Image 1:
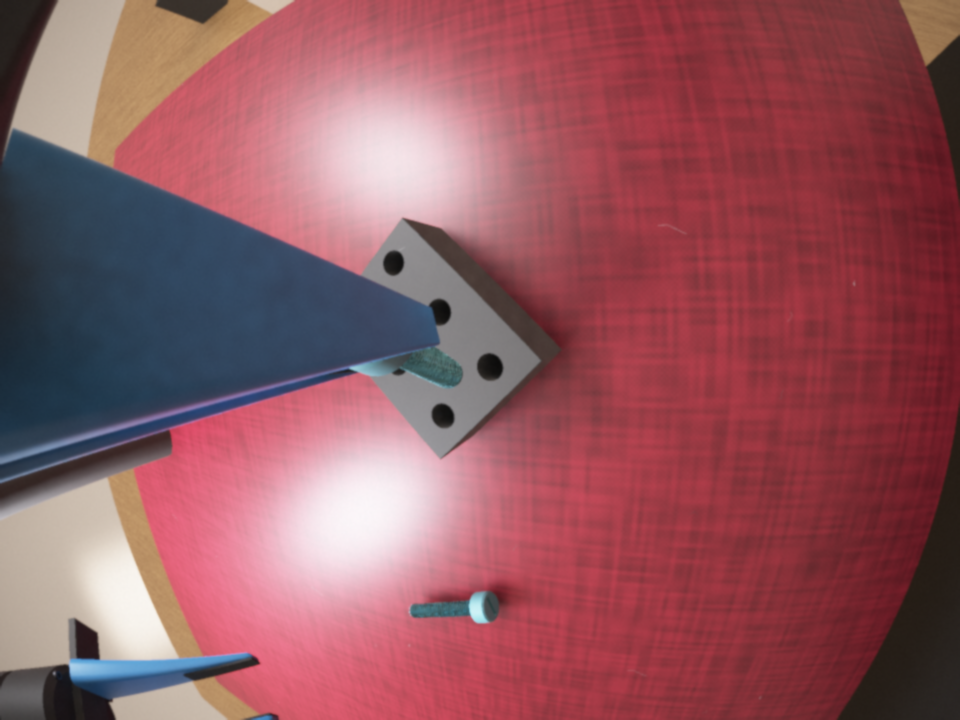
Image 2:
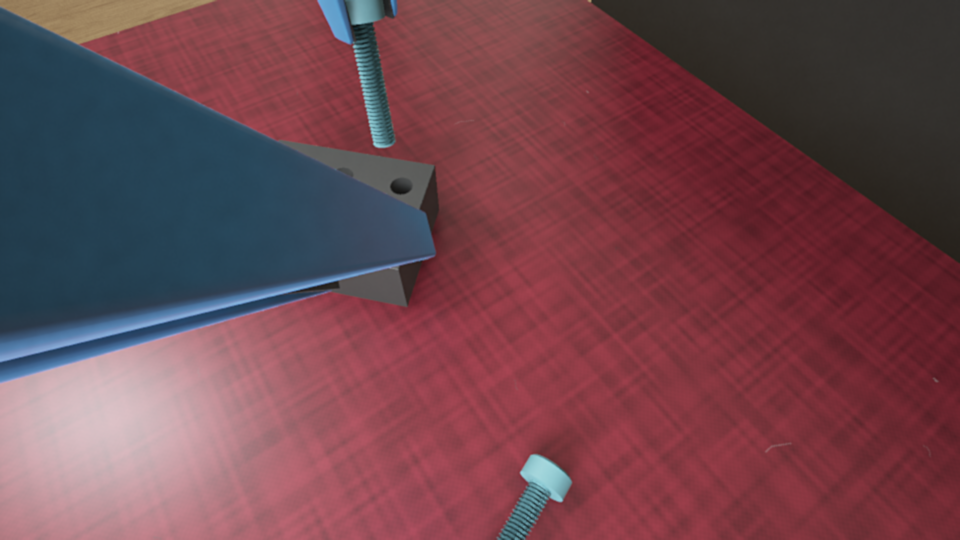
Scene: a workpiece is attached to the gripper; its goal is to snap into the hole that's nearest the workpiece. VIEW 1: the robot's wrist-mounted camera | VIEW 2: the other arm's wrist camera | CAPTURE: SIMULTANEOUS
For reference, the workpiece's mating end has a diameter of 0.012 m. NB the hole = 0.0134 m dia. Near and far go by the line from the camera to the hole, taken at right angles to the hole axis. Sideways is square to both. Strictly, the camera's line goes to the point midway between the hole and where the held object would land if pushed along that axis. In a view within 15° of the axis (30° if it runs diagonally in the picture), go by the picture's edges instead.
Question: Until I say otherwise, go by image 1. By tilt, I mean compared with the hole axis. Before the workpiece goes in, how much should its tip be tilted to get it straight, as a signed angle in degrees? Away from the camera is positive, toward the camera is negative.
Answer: -14.9°

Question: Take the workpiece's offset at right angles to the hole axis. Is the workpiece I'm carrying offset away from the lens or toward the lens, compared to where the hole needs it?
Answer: It's offset away from the lens.

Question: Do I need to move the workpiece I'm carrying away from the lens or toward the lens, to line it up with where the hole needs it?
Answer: I need to move it toward the lens.

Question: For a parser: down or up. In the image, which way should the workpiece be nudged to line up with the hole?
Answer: down

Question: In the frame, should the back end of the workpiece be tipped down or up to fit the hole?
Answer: down

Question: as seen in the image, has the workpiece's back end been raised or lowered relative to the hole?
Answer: it's been raised.

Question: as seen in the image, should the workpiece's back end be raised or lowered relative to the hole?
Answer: it should be lowered.
